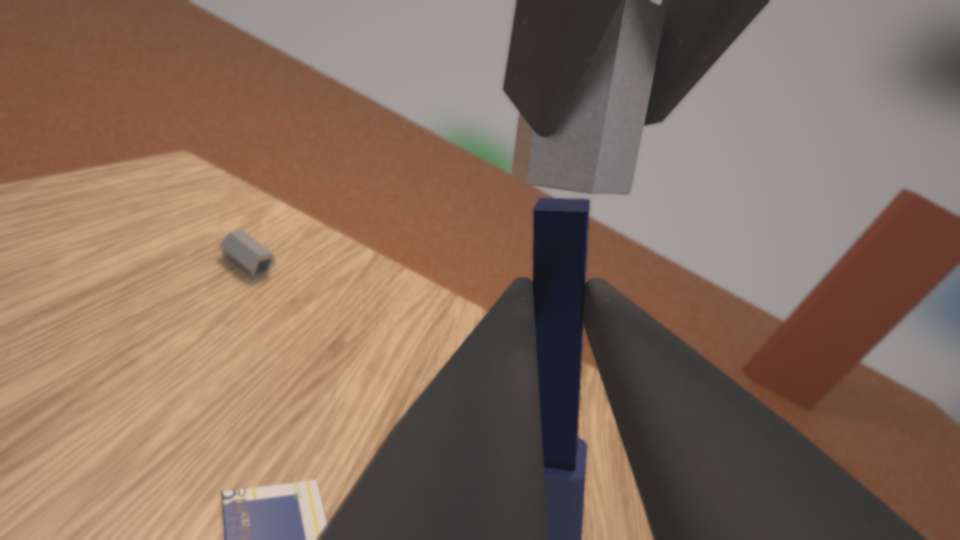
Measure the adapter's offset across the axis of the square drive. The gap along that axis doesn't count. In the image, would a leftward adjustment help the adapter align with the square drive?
Yes
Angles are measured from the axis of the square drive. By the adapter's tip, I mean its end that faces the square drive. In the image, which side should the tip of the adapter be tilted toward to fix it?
Right
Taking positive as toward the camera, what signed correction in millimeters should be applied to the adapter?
-11.3 mm
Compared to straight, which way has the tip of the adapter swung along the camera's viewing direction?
Toward the camera
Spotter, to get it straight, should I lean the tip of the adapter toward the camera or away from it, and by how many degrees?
Away from the camera, 7°
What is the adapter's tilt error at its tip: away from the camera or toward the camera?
The tip is off by 7° toward the camera.
